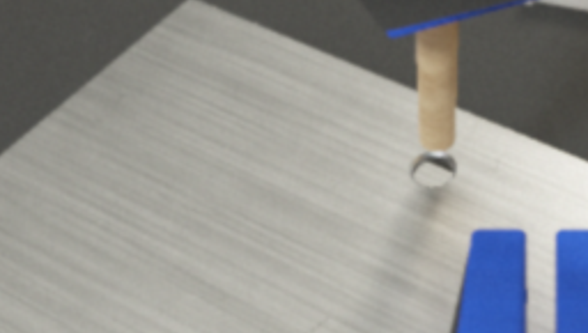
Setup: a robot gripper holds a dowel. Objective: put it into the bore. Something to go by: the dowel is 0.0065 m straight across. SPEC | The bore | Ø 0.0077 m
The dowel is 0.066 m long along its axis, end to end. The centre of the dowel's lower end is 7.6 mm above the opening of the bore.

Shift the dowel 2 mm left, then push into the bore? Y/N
No. Tilt the dowel's tail end 6 degrees left and 3 degrees away from the camera, pivoting on its leading end. Then make that move, and slide it straight in.
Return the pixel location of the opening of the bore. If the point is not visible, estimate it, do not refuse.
(433, 168)
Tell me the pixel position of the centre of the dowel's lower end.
(437, 138)
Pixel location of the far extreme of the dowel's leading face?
(435, 124)
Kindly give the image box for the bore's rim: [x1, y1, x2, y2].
[412, 153, 453, 184]
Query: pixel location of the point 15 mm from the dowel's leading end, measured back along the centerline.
(437, 80)
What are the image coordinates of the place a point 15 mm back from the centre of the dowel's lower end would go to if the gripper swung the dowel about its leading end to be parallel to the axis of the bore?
(428, 78)
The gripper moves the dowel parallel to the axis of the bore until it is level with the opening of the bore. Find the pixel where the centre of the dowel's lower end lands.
(441, 166)
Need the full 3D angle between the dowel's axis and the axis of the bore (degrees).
6 degrees
